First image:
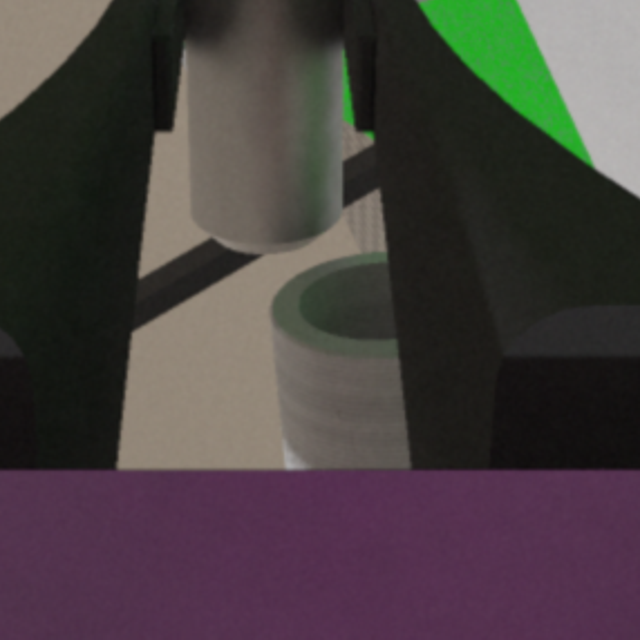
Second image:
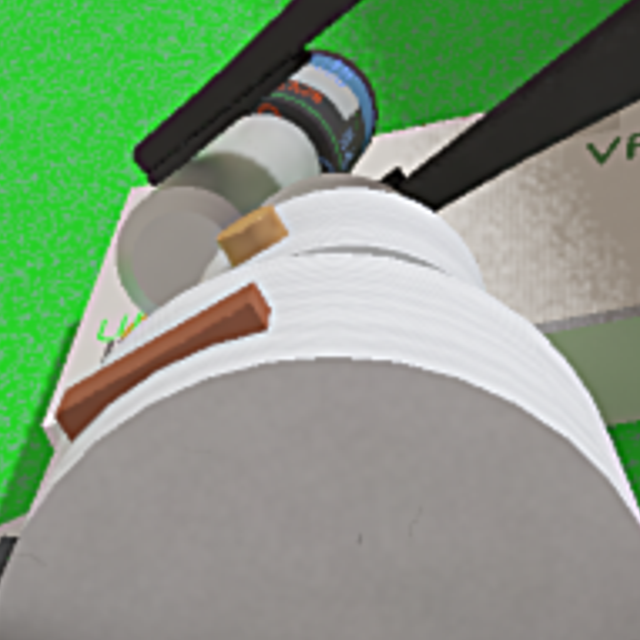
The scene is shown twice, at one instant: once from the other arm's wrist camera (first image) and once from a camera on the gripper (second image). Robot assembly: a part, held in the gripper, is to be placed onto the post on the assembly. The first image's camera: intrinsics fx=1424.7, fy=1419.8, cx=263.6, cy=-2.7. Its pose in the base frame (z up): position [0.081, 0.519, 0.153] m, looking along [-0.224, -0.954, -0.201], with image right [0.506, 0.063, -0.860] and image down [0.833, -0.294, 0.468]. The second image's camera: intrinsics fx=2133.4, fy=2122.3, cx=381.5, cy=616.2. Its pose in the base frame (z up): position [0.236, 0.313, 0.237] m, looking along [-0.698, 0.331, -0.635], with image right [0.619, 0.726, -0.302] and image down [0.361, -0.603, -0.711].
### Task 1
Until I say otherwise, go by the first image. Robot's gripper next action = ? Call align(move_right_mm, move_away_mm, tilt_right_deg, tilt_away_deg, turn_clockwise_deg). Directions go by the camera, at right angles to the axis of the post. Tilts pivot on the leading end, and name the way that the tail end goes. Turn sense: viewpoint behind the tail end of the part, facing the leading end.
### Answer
align(-10.2, 10.9, -5, 3, 0)
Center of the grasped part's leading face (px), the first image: (381, 299)
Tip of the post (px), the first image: (266, 228)
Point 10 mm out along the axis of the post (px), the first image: (267, 324)
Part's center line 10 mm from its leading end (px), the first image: (390, 403)
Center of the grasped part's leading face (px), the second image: (337, 274)
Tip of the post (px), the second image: (183, 262)
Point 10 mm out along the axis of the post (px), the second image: (165, 282)
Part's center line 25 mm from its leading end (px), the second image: (337, 339)
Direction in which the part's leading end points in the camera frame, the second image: [-0.02, -0.37, 0.93]
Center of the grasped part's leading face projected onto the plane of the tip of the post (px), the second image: (338, 272)
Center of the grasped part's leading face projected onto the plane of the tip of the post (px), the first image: (382, 288)
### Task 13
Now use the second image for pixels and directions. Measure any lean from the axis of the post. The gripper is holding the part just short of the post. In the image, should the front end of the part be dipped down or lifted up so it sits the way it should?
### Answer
down
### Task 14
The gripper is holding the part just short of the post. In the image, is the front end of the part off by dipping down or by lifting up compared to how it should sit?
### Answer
up
